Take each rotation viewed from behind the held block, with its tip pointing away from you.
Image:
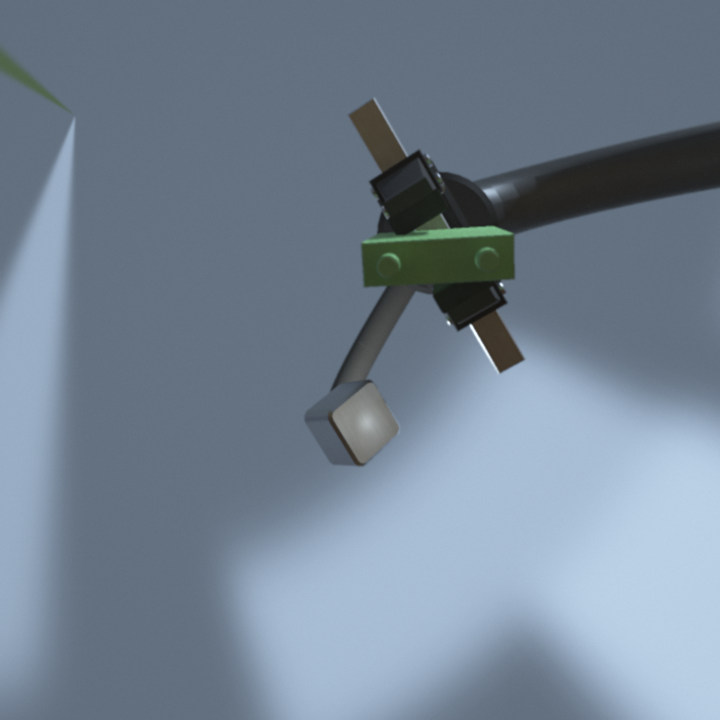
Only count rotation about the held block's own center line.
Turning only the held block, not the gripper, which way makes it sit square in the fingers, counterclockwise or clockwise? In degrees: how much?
Clockwise, 28°

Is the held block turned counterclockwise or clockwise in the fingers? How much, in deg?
Counterclockwise, 28°
